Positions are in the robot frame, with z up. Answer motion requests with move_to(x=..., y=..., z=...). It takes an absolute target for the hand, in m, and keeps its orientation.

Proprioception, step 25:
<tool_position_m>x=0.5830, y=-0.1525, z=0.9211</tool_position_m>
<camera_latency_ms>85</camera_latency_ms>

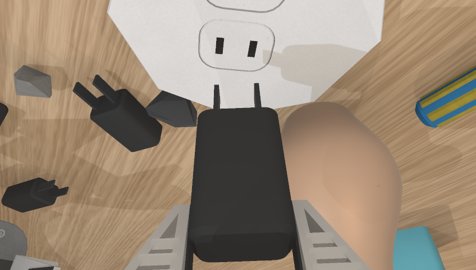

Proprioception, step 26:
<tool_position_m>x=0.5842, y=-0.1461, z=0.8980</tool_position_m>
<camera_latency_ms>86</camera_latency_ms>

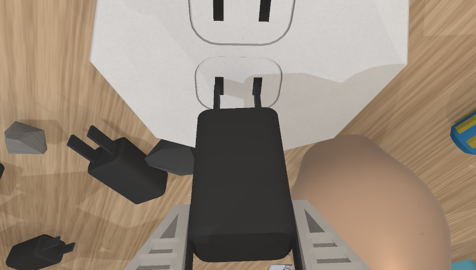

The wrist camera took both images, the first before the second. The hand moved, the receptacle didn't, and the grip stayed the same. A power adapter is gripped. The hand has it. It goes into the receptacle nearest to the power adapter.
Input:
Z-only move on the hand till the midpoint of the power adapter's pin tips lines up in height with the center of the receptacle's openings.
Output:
move_to(x=0.5842, y=-0.1461, z=0.8945)

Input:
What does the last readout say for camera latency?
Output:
86 ms

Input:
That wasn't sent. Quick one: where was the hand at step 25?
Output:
x=0.5830, y=-0.1525, z=0.9211
